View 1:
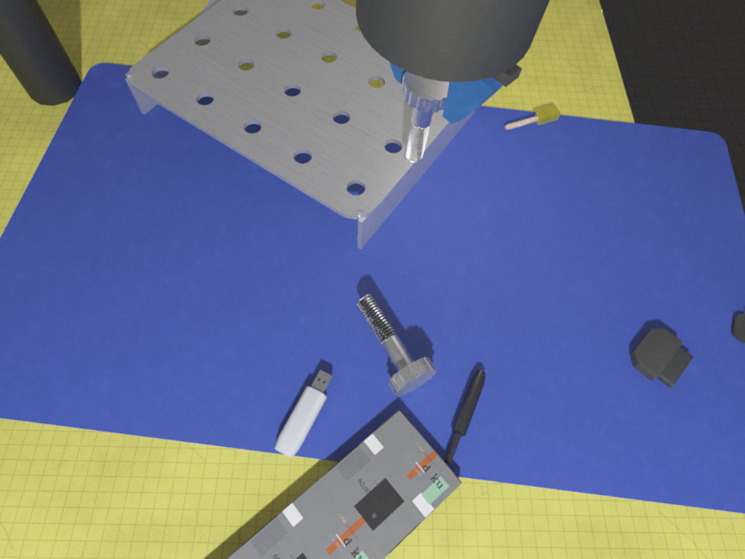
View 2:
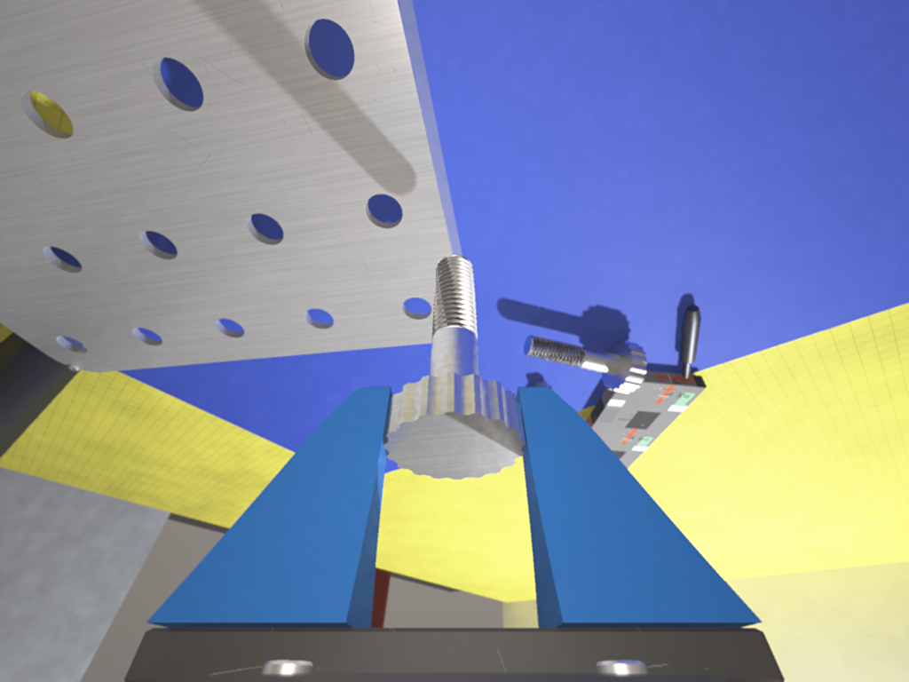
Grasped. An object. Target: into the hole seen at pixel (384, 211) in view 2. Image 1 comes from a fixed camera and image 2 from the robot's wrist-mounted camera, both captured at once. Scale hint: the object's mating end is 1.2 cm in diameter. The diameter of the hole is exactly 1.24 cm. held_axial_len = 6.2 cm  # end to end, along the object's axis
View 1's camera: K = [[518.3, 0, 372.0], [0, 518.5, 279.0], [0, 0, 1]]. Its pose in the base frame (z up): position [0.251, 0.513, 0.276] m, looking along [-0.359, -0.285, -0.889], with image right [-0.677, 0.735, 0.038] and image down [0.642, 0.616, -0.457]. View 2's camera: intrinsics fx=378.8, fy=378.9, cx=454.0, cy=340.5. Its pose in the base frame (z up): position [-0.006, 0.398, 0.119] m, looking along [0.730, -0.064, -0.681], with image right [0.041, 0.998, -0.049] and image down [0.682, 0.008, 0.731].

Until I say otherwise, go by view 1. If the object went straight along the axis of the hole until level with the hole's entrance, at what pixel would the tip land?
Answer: [410, 174]
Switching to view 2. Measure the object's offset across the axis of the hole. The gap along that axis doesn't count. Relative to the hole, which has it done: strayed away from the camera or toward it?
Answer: away
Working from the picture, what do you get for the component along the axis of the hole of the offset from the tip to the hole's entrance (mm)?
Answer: 18
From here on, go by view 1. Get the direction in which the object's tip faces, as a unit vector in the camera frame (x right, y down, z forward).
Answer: [-0.08, 0.43, 0.90]
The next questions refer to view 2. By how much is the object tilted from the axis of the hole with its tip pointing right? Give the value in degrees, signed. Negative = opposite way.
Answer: -2.6
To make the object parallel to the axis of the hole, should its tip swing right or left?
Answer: right
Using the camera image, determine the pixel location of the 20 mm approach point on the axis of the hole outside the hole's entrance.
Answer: [372, 245]
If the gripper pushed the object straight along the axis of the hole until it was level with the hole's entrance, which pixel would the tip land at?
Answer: [457, 237]
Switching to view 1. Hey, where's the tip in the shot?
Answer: [413, 155]
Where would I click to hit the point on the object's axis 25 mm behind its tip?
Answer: [419, 128]
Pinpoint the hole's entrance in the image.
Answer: [393, 146]
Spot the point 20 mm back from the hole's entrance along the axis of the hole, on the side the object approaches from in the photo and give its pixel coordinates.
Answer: [395, 125]
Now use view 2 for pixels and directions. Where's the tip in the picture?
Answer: [454, 269]
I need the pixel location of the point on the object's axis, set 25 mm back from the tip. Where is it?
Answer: [454, 324]
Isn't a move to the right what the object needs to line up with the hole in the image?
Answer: No
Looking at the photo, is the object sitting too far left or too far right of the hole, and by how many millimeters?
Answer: Too far right, 26 mm
